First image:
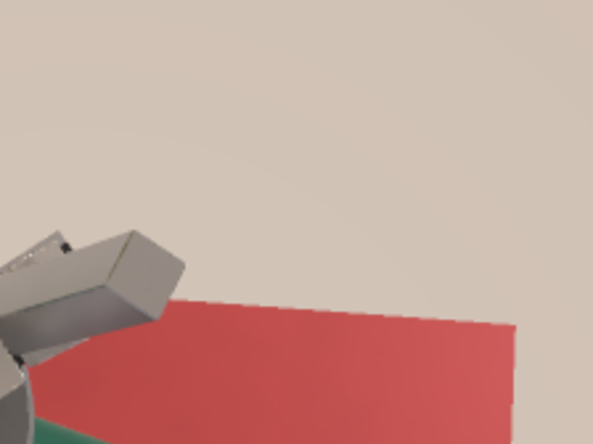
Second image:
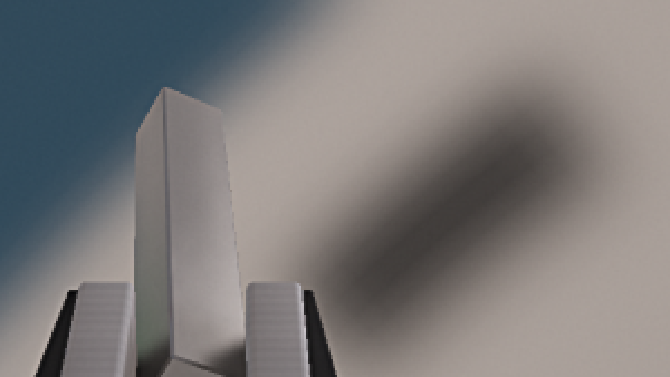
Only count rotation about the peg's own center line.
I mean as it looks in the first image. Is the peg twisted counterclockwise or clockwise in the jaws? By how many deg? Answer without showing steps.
Counterclockwise, 28°
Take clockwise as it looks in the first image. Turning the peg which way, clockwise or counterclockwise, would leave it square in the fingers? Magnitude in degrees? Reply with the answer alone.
Clockwise, 28°
